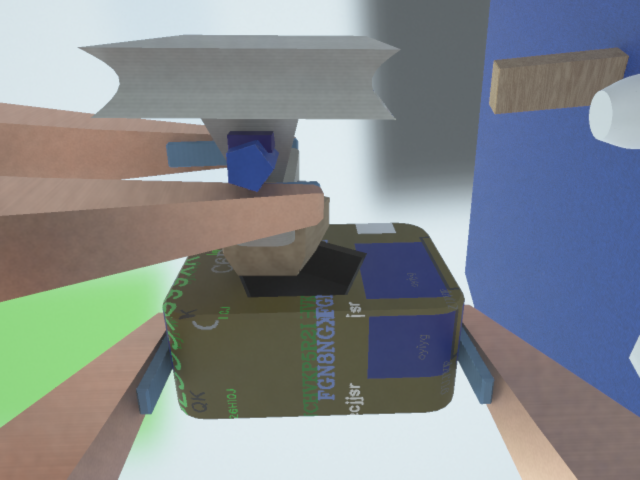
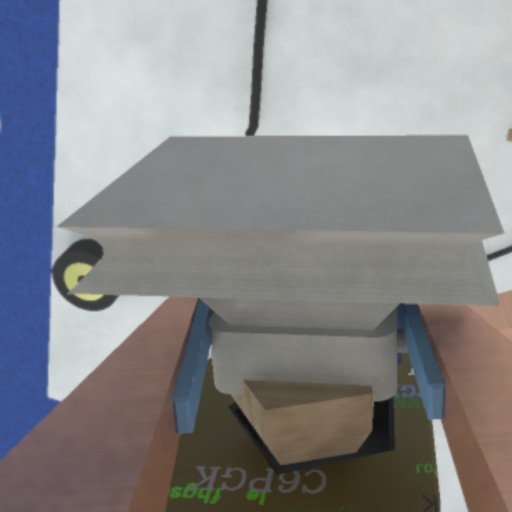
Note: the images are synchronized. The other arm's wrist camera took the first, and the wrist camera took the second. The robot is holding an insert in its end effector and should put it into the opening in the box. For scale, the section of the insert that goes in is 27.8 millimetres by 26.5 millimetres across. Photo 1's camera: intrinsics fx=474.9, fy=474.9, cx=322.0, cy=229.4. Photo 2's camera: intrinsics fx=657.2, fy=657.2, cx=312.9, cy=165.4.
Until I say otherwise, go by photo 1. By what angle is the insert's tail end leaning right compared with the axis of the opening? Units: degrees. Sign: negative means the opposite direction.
1
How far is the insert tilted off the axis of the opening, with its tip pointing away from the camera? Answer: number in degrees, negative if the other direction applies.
1
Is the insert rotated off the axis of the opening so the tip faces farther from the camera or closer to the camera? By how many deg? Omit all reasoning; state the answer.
1° farther
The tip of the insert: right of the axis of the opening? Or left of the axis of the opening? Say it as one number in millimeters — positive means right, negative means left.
-6
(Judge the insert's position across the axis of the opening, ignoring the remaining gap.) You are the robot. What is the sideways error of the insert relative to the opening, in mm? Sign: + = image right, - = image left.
-6 mm
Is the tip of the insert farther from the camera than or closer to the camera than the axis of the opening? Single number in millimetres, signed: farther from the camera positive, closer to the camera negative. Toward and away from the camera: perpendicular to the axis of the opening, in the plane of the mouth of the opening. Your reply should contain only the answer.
1
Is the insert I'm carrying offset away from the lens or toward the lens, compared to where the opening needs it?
It's offset away from the lens.
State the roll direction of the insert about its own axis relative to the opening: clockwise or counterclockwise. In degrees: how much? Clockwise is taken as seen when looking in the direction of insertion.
1° clockwise
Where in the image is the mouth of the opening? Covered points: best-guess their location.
[298, 265]
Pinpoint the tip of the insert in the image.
[271, 256]
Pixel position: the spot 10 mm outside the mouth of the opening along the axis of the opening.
[297, 226]
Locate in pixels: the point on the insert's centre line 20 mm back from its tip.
[267, 176]
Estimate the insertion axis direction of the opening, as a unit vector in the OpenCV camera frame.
[0.01, 0.92, 0.39]
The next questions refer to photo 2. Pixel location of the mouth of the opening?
[318, 408]
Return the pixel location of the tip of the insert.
[309, 423]
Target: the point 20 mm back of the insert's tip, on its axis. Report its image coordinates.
[304, 327]
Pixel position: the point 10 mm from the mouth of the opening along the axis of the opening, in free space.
[315, 364]
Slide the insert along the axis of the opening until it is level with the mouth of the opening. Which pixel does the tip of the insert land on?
[309, 432]
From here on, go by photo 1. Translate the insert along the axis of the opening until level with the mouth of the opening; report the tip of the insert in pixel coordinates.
[271, 263]
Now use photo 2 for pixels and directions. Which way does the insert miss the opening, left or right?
left
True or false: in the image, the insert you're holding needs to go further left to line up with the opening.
False
